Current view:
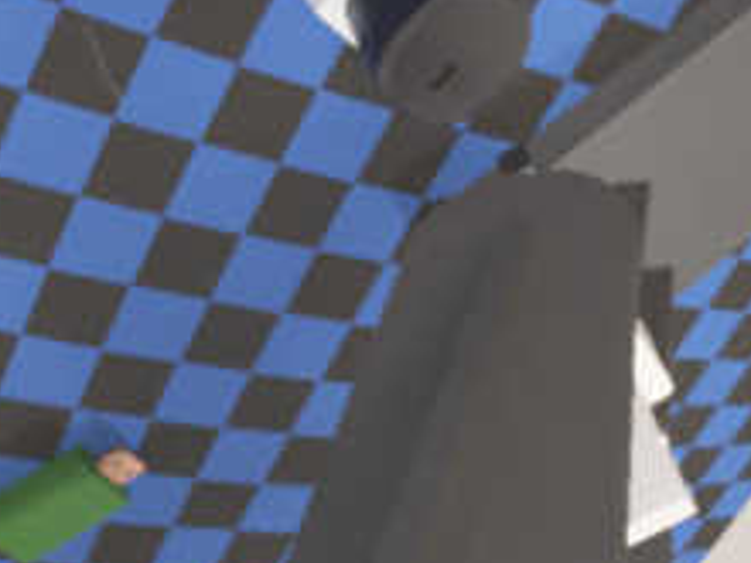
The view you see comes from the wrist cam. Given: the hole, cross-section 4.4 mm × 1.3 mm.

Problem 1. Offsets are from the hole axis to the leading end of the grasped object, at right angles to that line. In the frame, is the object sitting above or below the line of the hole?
Below

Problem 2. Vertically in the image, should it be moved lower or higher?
Higher

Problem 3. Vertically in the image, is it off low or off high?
Low

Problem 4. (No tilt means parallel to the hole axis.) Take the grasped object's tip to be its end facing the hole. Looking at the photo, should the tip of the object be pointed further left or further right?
It should be pointed further left.

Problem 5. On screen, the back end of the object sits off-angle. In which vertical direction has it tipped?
Down

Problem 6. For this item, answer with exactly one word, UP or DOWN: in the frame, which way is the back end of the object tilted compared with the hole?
DOWN

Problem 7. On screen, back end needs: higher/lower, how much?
Higher, 3.0°

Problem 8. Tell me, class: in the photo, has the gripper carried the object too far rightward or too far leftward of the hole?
It has carried it too far rightward.

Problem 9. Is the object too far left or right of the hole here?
right

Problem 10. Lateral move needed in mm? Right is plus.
-5.2 mm
